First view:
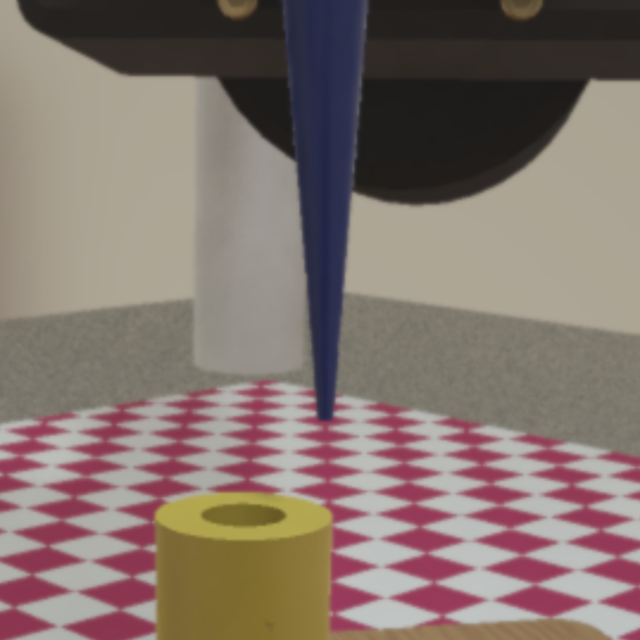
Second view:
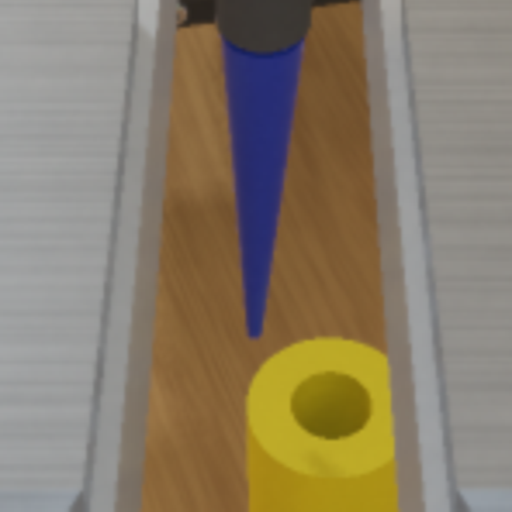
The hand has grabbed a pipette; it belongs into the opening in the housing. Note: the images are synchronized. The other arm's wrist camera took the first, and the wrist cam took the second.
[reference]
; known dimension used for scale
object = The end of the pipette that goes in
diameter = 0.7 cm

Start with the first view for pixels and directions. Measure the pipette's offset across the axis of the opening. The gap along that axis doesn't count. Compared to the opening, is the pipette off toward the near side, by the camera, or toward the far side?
Toward the near side, 1.1 mm.

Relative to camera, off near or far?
Near

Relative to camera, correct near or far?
Far

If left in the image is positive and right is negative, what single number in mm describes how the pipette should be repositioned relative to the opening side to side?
+7.0 mm

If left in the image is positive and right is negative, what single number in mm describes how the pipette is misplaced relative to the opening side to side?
-7.0 mm

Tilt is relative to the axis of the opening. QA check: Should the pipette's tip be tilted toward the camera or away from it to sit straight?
The tip should be tilted 2° away from the camera.
